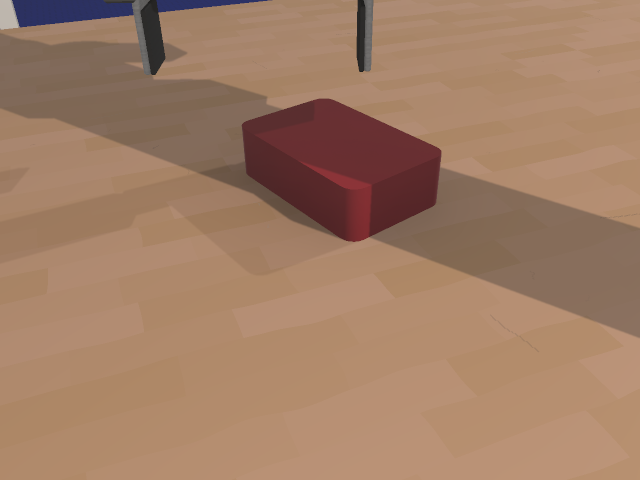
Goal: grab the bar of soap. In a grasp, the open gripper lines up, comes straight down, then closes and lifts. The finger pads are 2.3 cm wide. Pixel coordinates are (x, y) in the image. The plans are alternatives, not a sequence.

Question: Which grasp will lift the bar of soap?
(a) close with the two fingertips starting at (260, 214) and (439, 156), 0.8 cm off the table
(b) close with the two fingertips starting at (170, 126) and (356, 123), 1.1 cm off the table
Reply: (a)

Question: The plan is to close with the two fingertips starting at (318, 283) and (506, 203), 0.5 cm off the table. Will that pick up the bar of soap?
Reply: No.

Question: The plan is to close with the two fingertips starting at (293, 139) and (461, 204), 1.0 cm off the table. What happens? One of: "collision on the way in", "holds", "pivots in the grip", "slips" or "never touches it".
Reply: collision on the way in

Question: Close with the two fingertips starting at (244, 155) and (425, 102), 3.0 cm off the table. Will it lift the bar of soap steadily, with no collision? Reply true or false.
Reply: false

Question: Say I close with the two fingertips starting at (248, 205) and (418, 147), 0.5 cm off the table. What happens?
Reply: It's held firmly, and lifts cleanly.

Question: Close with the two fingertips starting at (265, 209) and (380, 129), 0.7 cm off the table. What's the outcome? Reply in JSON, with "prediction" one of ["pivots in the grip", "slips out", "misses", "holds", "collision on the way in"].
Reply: {"prediction": "holds"}

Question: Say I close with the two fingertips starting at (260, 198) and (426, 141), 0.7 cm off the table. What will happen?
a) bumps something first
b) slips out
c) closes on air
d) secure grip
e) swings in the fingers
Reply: d

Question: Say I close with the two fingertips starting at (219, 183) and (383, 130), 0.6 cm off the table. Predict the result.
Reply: It's held firmly, and lifts cleanly.

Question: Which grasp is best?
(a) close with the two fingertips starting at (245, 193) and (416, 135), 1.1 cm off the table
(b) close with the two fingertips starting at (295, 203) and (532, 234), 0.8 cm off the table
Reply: (a)
